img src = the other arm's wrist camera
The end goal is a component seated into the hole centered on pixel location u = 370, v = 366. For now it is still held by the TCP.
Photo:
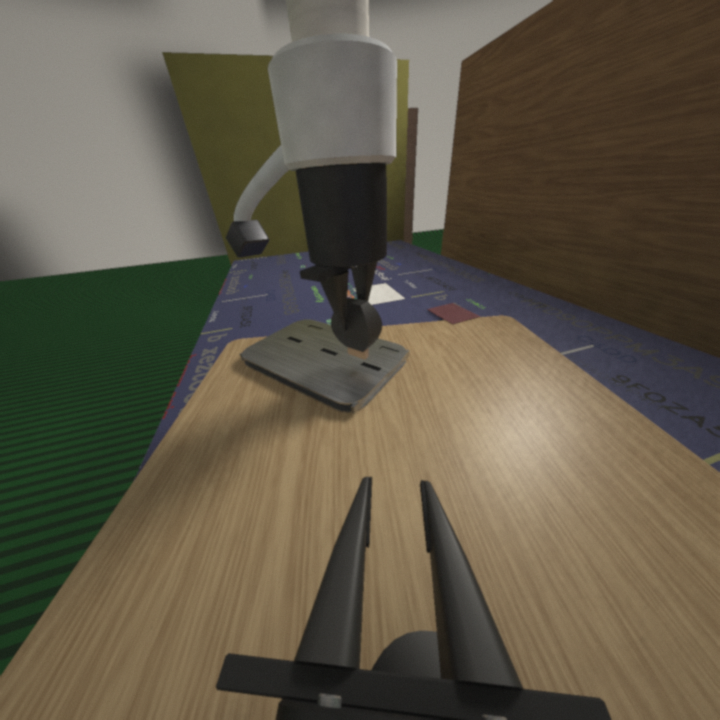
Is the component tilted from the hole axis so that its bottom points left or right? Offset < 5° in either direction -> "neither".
neither

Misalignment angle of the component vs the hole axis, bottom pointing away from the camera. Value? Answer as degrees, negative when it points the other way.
-0.1

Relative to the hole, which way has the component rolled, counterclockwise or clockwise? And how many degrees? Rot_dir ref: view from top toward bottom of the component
0.0°

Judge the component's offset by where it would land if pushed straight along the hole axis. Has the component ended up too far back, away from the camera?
Yes

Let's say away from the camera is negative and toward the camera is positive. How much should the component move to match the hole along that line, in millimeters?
+4.0 mm
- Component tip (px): (358, 355)
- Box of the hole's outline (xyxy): [359, 361, 382, 371]
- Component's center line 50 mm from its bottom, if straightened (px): (354, 308)
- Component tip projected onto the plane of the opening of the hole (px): (358, 364)
